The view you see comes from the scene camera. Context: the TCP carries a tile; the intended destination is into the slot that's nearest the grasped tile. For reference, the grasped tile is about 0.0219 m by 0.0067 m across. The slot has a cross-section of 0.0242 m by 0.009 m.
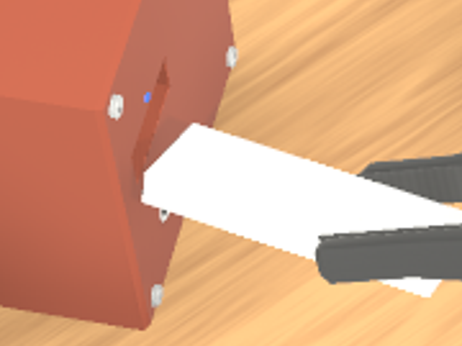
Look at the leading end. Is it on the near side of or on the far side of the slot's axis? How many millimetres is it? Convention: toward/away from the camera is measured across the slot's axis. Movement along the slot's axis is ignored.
near side, 1.7 mm
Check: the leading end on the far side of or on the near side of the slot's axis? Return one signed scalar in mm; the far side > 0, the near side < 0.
-1.7
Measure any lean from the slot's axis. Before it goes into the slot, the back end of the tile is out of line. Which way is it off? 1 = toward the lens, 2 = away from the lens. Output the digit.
1
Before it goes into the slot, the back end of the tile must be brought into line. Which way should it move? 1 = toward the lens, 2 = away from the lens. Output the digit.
2
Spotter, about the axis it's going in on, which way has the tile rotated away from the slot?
Clockwise
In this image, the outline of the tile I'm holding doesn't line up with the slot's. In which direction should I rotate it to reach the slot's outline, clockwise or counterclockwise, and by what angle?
Counterclockwise, 26°.
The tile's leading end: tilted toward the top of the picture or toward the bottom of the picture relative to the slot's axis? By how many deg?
up, 9°
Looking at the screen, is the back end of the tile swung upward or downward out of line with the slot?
downward
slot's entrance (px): (151, 120)
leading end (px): (167, 161)
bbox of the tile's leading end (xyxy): [141, 122, 192, 201]
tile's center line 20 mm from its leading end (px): (262, 193)
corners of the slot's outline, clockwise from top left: (164, 57), (169, 85), (137, 184), (131, 157)
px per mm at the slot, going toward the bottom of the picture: 5.2
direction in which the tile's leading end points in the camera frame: [-0.93, -0.31, 0.20]
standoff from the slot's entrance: 4.8 mm
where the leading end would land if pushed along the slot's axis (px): (143, 157)
